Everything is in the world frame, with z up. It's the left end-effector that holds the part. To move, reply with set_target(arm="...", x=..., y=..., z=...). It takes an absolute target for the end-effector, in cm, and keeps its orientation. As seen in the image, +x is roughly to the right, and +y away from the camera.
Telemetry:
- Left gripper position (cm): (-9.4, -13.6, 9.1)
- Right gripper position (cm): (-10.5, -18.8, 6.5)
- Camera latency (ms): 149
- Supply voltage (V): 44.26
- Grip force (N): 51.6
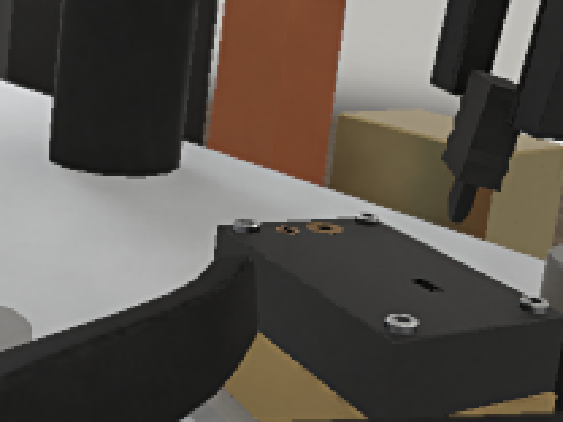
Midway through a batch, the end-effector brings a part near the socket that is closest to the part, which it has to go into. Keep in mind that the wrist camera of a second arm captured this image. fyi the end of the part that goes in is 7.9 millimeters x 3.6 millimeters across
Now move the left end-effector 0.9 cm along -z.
set_target(arm="left", x=-9.4, y=-13.6, z=8.2)
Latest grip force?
51.6 N
